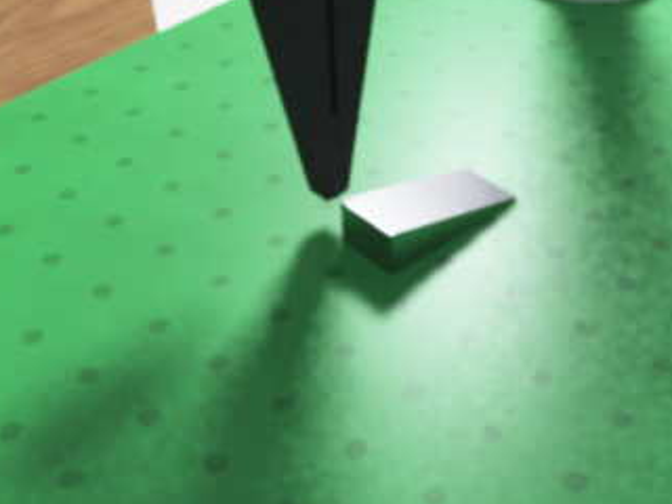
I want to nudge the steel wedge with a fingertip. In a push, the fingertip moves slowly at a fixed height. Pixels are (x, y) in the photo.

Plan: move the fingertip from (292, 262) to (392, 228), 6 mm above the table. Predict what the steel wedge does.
It slides along with almost no turn.
